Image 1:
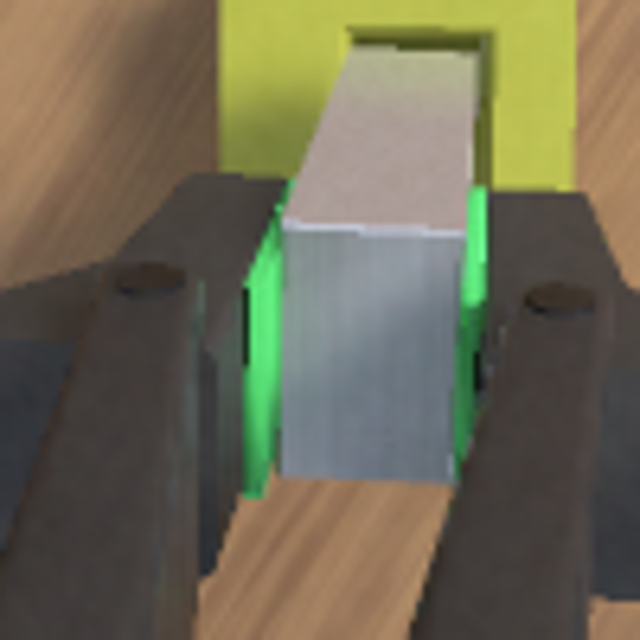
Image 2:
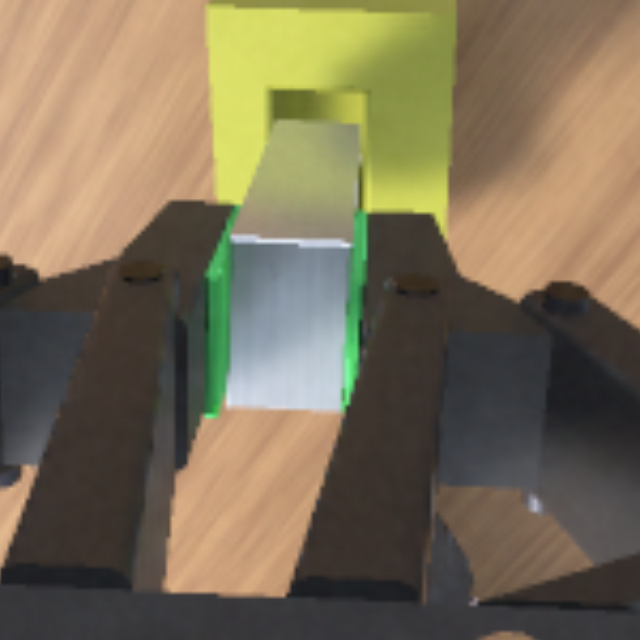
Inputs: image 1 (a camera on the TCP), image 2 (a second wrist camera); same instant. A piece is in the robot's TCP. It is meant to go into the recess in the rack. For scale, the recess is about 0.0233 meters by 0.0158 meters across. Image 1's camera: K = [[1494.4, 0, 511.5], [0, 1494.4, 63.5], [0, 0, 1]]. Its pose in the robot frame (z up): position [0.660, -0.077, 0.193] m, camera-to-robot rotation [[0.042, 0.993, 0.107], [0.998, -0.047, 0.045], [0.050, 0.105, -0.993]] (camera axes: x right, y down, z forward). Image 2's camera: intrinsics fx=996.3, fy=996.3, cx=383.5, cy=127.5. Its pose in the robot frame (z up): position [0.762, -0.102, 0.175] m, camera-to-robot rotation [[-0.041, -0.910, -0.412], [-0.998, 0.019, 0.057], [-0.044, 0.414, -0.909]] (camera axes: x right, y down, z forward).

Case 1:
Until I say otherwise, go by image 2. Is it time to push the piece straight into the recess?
No. Swing the piece's tail end 10° to the far side, pivoting on its tip. Then guide it straight in.
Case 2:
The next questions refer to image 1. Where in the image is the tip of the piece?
(410, 143)
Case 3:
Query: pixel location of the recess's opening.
(416, 136)
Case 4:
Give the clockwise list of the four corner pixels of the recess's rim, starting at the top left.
(349, 35), (486, 37), (482, 234), (348, 233)
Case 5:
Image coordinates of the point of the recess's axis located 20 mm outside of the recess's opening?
(414, 165)
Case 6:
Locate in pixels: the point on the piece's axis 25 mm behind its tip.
(394, 227)
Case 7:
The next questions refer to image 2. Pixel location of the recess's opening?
(319, 155)
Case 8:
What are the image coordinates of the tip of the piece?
(316, 183)
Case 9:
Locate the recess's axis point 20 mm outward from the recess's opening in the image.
(305, 211)
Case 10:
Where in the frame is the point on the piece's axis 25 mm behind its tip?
(305, 239)
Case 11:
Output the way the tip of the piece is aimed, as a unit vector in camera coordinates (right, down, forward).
[0.00, -0.26, 0.96]
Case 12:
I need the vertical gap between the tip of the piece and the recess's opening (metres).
0.0093 m
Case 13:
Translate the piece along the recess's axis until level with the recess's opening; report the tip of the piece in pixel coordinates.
(322, 158)
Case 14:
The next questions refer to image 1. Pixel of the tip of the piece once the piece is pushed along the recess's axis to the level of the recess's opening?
(412, 130)
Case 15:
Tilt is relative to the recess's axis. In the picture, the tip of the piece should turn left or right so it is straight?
left
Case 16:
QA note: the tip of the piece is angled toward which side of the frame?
Right
